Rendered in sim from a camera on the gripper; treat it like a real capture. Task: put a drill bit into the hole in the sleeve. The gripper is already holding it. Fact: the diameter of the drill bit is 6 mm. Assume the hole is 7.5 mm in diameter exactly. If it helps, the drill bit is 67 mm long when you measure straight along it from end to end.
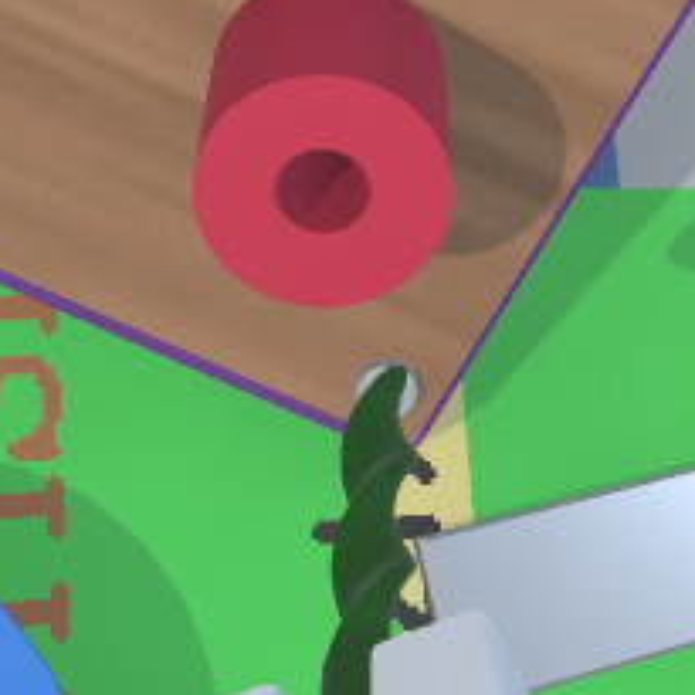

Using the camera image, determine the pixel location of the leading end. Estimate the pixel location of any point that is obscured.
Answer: [383, 394]
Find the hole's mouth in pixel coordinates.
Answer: [322, 194]
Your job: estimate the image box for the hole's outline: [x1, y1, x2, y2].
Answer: [276, 152, 368, 235]
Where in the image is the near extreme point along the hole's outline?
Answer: [323, 152]
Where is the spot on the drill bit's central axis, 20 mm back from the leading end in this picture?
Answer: [376, 527]
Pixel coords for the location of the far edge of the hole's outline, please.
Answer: [322, 235]
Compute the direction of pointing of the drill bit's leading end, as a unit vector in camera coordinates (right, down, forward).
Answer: [0.00, -0.36, 0.93]
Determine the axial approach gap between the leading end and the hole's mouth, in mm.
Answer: 12
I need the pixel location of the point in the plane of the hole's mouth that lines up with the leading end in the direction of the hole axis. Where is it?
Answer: [382, 321]
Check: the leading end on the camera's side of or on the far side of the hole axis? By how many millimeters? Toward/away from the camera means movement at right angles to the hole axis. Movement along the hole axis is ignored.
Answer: 12 mm to the far side
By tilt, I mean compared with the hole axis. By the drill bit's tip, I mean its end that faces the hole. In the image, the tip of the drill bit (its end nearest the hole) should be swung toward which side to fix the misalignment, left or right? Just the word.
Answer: left
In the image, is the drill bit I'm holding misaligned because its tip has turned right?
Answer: Yes
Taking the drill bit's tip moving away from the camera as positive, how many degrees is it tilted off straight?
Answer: 4°
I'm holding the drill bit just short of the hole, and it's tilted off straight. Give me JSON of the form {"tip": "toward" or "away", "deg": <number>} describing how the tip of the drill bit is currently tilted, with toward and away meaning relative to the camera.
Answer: {"tip": "away", "deg": 4}
